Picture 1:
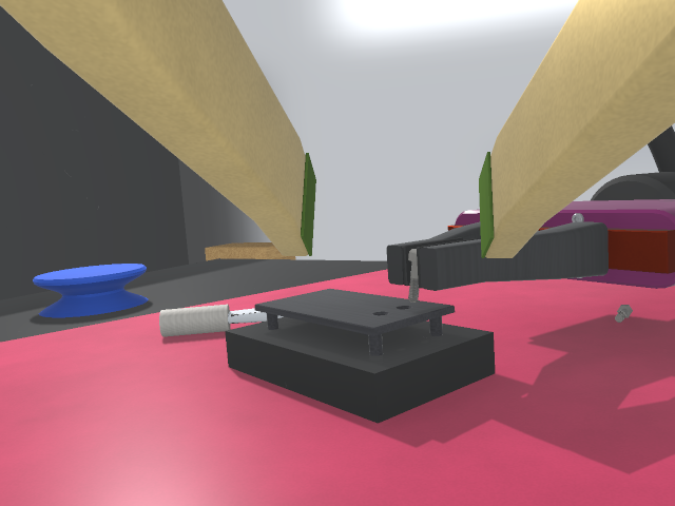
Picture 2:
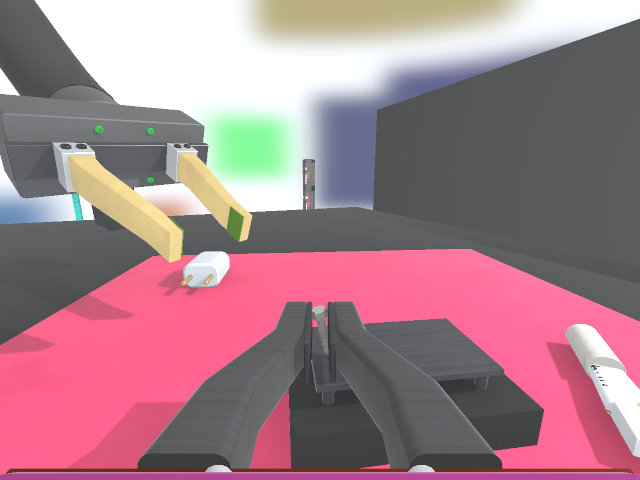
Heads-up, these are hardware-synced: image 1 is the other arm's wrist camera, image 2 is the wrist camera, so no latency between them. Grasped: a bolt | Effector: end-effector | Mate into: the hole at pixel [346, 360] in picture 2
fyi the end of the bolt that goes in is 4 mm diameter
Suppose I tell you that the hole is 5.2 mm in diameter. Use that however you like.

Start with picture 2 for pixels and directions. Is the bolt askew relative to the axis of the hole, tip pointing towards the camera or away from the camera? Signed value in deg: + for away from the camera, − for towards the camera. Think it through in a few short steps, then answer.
Tip at [328, 350]
20 mm back along its center line: [318, 309]
If it were straight, that would be at [328, 308]
The difference has a component of 0.7 px towards the camera
At about 1.08 px/mm, that's 0.7 / 1.08 = 0.6 mm
Its top leans asin(0.6 / 20) = 2° that way, so its tip points away from the camera
So: +2
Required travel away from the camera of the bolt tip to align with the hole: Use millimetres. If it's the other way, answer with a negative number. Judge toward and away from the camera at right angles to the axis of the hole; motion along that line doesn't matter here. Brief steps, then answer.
Picture 2: tip at [328, 350], hole at [346, 360]
Picture 1: tip at [412, 300], hole at [403, 307]
Let g be the gap along the axis, d the offset away from picture 2's camera, and s the offset to the right in picture 2
s ≈ -7.8 mm
In picture 2 it looks 3.5 mm out along the axis: 0.82 g + 0.57 d + 0.02 s = 3.5
In picture 1 it looks 3.7 mm across the axis (right is positive): -0.83 d - 0.56 s = 3.7
Solving: g = 3.9 mm, d = 0.8 mm
So: -0.8
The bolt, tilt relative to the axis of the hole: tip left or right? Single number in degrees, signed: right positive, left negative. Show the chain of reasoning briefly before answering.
Tip at [328, 350]
20 mm back along its center line: [318, 309]
If it were straight, that would be at [328, 308]
The difference has a component of 10.4 px left
At about 2.38 px/mm, that's 10.4 / 2.38 = 4.4 mm
Its top leans asin(4.4 / 20) = 13° that way, so its tip points right
So: +13
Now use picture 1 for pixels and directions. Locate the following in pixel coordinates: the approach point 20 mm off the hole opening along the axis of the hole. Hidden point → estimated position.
[400, 258]
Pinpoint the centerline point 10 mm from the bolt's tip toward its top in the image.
[415, 276]
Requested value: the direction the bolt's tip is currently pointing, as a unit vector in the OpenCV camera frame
[-0.06, 0.96, 0.28]
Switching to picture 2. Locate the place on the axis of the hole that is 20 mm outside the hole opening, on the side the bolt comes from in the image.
[347, 318]
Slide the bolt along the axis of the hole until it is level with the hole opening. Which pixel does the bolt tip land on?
[328, 358]
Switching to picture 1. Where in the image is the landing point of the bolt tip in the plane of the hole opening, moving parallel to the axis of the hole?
[413, 310]
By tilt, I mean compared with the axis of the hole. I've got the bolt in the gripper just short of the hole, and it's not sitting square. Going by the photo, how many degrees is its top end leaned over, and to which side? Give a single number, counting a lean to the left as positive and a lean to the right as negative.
-9°
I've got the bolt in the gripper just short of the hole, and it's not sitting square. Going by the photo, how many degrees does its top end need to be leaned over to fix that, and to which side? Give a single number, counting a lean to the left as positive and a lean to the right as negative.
9°
